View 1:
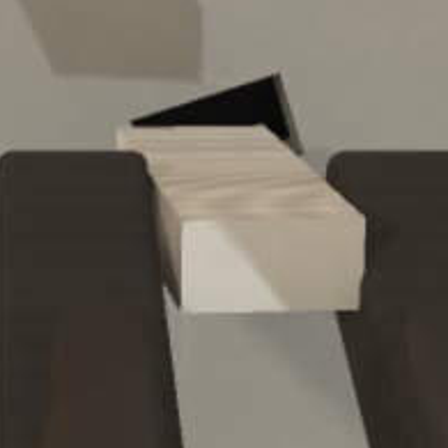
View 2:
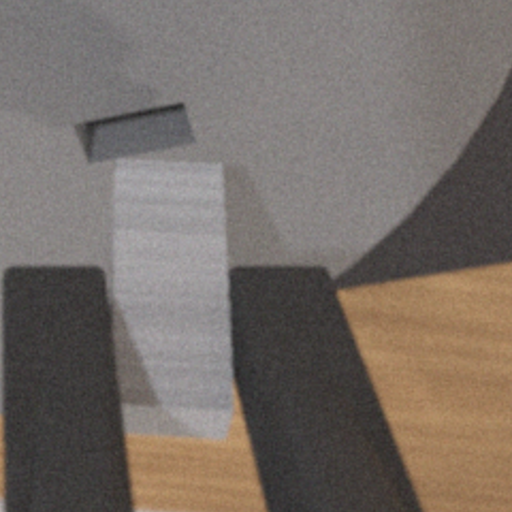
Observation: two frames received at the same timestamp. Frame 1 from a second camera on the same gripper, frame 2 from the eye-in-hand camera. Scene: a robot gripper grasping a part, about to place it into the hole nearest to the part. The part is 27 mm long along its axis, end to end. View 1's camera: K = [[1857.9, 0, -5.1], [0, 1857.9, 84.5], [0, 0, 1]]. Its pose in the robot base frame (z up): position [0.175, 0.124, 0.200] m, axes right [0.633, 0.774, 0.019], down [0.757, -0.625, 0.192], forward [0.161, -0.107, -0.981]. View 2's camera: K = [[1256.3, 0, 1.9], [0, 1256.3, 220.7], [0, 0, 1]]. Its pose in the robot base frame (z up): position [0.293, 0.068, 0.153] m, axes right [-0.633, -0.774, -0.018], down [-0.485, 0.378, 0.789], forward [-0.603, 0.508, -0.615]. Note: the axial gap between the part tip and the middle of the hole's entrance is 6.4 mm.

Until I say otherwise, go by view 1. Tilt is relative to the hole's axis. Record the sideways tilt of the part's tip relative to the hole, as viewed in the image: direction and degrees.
Left, 3°
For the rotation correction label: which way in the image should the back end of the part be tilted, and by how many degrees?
Left, 3°
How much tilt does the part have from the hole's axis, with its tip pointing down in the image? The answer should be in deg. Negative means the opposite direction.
1
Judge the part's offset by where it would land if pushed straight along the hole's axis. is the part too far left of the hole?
yes
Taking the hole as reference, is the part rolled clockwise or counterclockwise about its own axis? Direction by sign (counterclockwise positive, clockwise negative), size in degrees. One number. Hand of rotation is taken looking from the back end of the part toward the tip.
-18
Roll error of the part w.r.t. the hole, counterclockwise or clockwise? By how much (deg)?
18° clockwise
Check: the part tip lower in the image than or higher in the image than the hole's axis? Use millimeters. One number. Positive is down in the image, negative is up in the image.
0.5
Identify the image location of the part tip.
(190, 163)
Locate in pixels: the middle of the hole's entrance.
(217, 137)
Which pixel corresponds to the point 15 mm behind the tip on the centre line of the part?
(231, 214)
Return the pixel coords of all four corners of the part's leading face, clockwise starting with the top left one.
(117, 127), (263, 125), (262, 199), (116, 201)
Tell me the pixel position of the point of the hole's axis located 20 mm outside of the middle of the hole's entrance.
(260, 206)
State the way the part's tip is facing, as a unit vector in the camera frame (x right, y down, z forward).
[-0.07, -0.17, 0.98]
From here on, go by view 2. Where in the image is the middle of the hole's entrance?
(134, 133)
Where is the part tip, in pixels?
(166, 178)
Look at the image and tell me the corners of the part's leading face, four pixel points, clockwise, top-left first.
(115, 158), (222, 164), (214, 197), (112, 192)
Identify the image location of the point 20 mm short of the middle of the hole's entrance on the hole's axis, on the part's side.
(144, 293)
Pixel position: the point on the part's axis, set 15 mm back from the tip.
(167, 304)
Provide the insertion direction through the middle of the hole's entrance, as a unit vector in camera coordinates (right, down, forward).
[0.02, -0.79, 0.61]
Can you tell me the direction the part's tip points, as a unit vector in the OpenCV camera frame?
[0.07, -0.80, 0.60]
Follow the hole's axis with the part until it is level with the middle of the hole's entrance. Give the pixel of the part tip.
(162, 131)
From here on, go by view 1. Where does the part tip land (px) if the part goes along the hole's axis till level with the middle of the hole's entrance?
(179, 143)
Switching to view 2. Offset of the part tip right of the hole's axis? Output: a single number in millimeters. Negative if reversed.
2.8
